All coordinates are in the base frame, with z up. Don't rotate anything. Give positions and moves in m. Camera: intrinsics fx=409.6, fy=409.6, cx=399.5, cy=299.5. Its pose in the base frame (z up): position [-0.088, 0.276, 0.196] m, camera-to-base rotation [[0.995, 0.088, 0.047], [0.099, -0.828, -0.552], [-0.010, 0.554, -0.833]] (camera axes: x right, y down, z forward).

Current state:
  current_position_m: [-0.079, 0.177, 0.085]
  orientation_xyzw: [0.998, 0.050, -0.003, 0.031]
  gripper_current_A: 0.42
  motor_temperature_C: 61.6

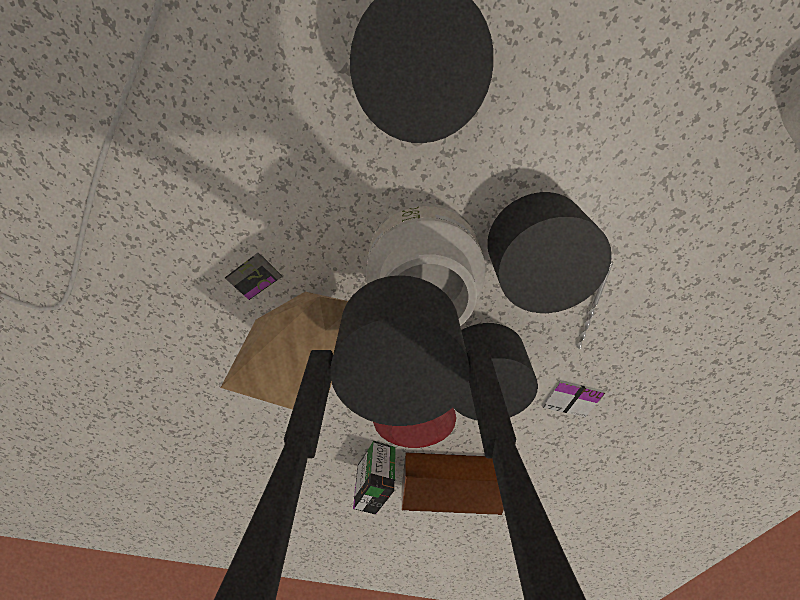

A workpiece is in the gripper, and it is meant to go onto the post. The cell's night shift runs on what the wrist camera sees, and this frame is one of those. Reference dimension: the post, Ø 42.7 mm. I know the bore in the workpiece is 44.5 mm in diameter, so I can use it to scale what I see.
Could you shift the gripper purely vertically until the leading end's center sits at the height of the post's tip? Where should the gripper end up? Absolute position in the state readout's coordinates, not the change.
[-0.079, 0.177, 0.071]

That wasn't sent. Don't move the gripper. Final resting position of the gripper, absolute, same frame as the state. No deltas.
[-0.079, 0.177, 0.085]
